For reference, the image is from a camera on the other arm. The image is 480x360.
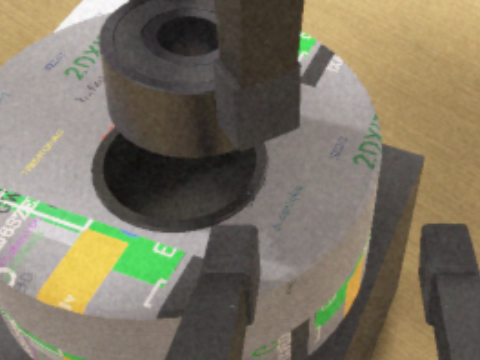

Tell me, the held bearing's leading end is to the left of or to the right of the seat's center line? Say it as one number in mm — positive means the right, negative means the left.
4.4
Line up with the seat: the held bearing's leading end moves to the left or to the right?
left
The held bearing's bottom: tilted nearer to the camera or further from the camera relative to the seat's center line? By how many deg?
2.3° nearer
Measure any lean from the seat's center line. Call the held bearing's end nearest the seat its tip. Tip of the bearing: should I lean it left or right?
Right.
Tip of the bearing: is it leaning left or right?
Left.
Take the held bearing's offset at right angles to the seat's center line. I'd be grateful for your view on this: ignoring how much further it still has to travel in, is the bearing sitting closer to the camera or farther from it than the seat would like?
closer
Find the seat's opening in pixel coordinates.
(180, 160)
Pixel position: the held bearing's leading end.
(192, 100)
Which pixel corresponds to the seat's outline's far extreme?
(174, 108)
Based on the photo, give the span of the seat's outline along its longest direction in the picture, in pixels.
154
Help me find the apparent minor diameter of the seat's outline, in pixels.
111
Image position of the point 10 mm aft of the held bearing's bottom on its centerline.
(191, 62)
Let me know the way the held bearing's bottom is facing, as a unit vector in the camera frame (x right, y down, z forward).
[-0.11, 0.69, 0.71]
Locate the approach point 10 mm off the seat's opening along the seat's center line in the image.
(176, 130)
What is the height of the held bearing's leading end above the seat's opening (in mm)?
22.0
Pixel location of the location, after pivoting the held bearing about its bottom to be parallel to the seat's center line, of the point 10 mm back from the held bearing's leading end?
(188, 63)
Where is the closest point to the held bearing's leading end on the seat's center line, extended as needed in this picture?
(170, 91)
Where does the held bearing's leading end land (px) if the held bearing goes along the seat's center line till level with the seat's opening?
(200, 168)
